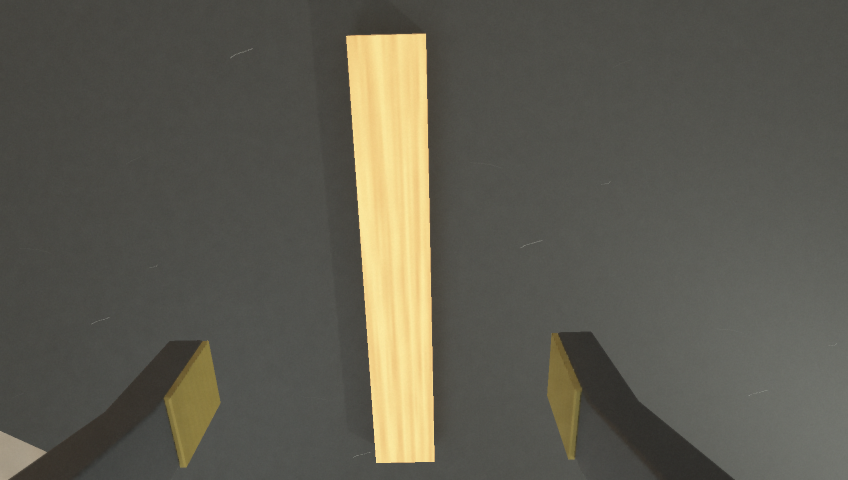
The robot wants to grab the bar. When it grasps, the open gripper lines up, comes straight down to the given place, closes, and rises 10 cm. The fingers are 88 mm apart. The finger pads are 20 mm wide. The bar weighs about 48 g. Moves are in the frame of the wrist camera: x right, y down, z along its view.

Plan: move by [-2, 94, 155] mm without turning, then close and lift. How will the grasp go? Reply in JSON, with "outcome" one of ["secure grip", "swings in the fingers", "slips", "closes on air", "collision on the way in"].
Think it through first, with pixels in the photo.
Open fingertips: [319, 476] and [481, 473]
Their height above the table: 8 mm
Way in: clear.
Between the pads: nothing. They close 3 mm to the side of it.
Answer: {"outcome": "closes on air"}

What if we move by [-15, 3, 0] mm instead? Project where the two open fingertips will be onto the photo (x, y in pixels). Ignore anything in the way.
[158, 385] and [492, 377]

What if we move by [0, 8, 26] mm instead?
[246, 378] and [530, 372]
